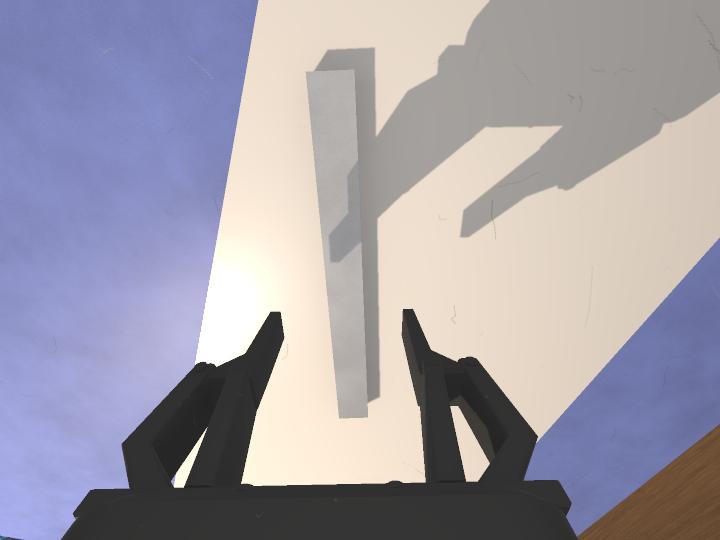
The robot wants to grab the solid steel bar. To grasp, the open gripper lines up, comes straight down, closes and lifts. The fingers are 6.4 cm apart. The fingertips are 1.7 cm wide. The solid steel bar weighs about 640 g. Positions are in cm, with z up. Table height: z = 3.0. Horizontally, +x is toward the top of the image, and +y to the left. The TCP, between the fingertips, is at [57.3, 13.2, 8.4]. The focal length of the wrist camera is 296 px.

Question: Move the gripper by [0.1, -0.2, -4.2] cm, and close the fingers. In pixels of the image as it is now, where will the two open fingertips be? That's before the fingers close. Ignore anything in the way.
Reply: [299, 287] and [395, 285]

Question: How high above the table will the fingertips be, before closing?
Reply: 1.2 cm

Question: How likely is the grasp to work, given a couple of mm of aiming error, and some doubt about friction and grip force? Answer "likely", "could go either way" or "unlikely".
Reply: could go either way

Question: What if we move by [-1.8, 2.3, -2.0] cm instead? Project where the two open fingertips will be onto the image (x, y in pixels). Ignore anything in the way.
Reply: [256, 330] and [359, 328]

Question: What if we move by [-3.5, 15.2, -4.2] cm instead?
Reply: [85, 333] and [176, 331]

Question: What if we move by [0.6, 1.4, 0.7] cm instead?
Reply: [249, 323] and [376, 321]

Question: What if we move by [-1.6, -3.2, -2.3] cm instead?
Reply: [344, 325] and [446, 323]

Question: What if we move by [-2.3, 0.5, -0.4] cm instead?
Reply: [280, 353] and [391, 351]

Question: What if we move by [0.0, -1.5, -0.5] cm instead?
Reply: [311, 319] and [427, 317]

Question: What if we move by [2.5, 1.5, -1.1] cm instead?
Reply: [254, 273] and [374, 271]
